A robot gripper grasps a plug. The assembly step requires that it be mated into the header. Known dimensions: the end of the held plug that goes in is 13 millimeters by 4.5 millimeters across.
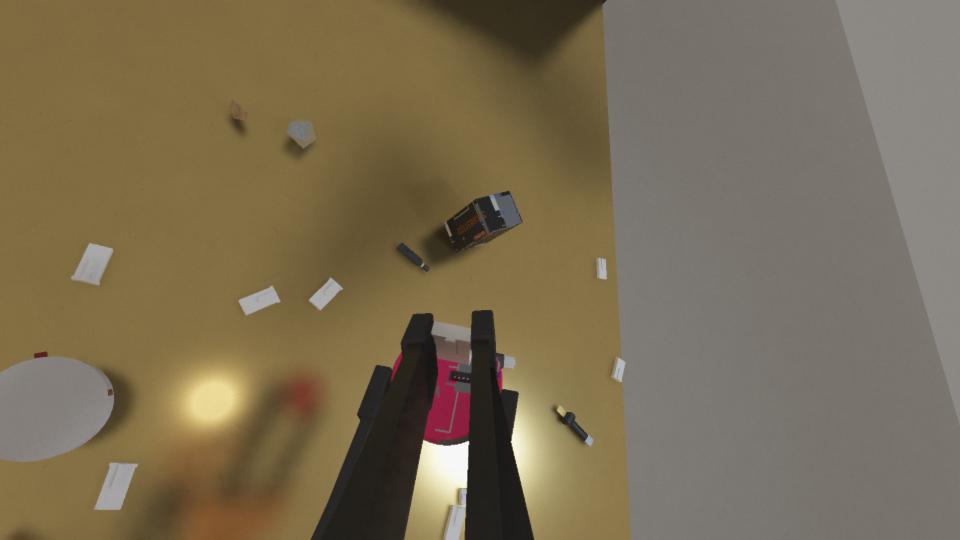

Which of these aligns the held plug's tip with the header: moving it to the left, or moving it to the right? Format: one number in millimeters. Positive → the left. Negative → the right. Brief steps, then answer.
Leading end at x=455, y=356, header at x=463, y=377
Gap along the axis ≈ 25.7 mm
Pushed straight in, it lands at x=459, y=375
Its miss has a component of 3.0 px to the left
Scale that way ≈ 2.22 px/mm
Offset = 3.0 / 2.22 = 1.4 mm
Final answer: -1.4

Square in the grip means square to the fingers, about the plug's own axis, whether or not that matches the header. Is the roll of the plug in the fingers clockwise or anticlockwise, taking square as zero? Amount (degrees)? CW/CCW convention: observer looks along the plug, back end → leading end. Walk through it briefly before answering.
Across its leading end, its midline runs from x=439, y=353 to x=470, y=359
Square in the fingers, that would run from x=438, y=357 to x=471, y=356
So it's rolled about 14° clockwise
Final answer: clockwise, 14°

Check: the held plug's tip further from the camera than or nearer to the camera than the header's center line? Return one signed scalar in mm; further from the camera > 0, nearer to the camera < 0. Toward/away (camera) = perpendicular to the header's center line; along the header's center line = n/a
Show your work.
Leading end at x=455, y=356, header at x=463, y=377
Gap along the axis ≈ 25.7 mm
Pushed straight in, it lands at x=459, y=375
Its miss has a component of 2.3 px further from the camera
Scale that way ≈ 2.16 px/mm
Offset = 2.3 / 2.16 = 1.1 mm
Final answer: +1.1
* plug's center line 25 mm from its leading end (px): x=452, y=333
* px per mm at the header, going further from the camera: 2.2
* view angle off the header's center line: 17°
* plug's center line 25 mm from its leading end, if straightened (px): x=448, y=332
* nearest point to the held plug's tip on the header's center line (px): x=458, y=358
